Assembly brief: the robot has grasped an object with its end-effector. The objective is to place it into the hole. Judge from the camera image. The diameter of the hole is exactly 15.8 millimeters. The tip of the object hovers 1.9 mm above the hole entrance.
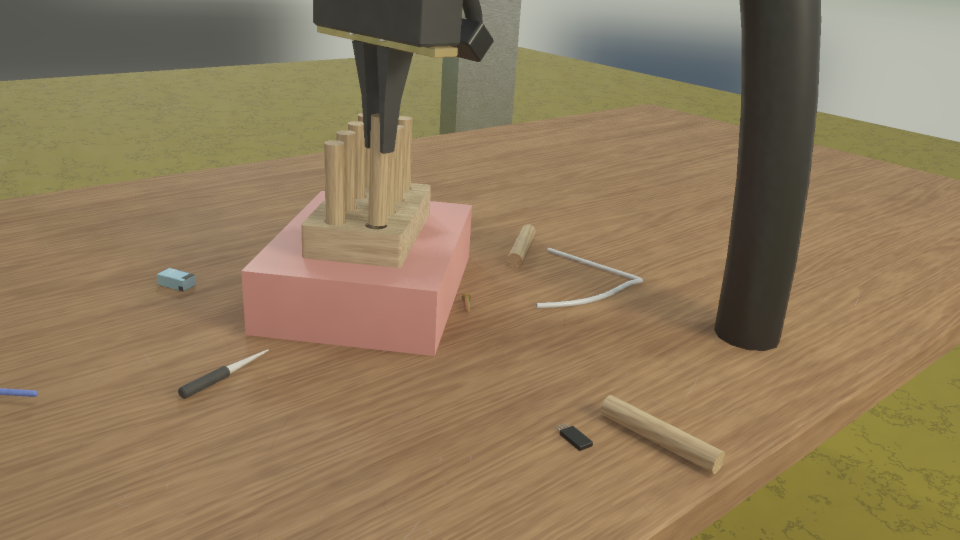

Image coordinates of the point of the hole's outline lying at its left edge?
(366, 225)
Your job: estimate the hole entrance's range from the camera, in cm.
63.8 cm
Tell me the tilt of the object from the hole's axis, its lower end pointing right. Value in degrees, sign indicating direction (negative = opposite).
-1
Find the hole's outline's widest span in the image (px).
20 px
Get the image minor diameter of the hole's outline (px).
7 px
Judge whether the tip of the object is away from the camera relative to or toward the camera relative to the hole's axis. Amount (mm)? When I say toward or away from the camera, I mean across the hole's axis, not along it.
Can't tell exactly from this view: probably between 6.0 mm toward and 4.0 mm away. A closer look or another angle would help.
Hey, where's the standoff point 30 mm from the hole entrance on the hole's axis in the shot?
(376, 189)
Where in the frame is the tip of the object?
(377, 223)
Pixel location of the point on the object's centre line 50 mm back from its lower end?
(379, 161)
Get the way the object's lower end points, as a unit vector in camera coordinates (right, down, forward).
[-0.08, 0.92, 0.38]
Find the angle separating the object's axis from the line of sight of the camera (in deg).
71°
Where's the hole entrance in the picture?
(376, 225)
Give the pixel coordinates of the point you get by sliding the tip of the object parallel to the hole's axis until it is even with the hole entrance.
(377, 225)
